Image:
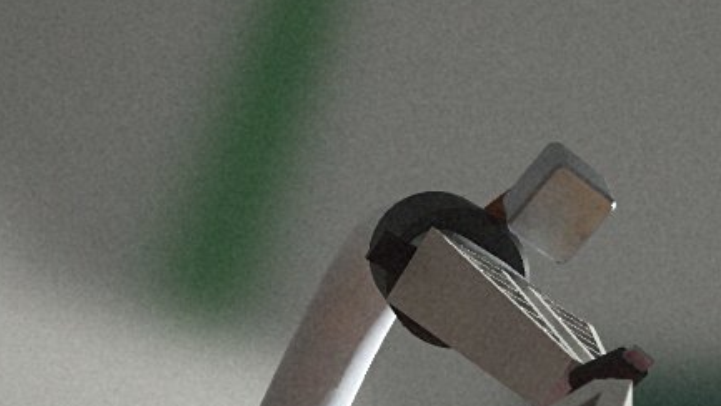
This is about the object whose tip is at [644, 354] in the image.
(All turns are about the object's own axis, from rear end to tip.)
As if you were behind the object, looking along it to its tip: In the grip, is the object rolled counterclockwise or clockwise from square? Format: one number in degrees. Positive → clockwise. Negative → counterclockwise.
-9
